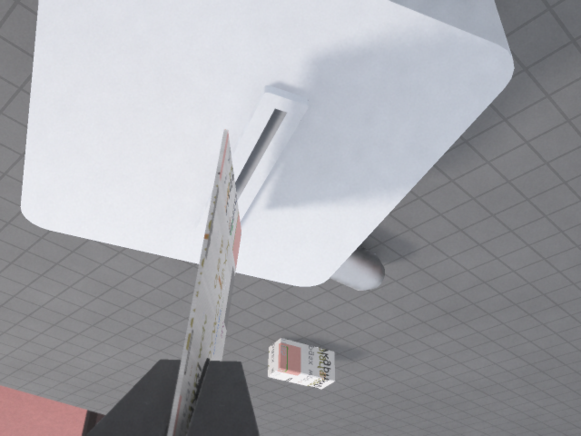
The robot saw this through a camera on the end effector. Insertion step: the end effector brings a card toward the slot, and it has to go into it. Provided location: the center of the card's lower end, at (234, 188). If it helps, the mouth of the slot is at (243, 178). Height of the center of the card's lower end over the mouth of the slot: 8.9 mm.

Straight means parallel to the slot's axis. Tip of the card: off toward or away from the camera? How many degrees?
Toward, 11°
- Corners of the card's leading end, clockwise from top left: (224, 132), (228, 132), (241, 230), (238, 229)
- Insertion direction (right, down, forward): [0.02, -0.80, 0.60]
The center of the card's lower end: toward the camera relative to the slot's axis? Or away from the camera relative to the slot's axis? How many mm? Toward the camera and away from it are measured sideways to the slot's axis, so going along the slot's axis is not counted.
Toward, 6.4 mm
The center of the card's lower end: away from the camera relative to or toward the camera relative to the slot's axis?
Toward
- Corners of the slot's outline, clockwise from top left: (274, 108), (287, 112), (219, 233), (209, 230)
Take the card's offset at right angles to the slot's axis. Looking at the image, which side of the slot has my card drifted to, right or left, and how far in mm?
Left, 2.3 mm
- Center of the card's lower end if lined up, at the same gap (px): (241, 203)
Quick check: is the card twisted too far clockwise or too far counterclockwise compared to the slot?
counterclockwise
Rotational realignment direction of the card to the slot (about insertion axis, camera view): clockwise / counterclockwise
clockwise
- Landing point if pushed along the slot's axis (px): (236, 162)
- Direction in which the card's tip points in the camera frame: [0.10, -0.89, 0.44]
